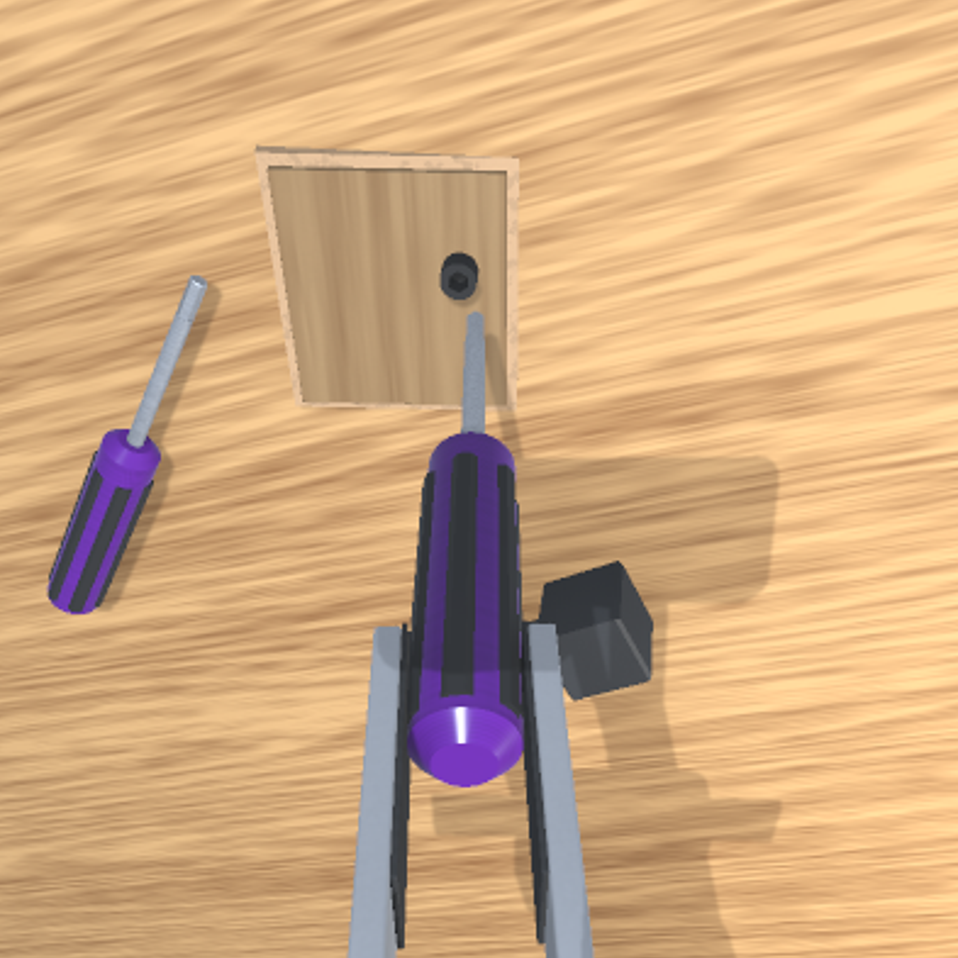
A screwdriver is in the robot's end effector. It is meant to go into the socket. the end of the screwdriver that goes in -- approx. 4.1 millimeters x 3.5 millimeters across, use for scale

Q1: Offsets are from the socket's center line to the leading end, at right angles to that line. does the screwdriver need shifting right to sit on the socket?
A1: no
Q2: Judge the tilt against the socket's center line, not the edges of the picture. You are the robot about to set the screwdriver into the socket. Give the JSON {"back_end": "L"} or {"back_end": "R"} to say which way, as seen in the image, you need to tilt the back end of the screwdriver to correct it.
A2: {"back_end": "L"}
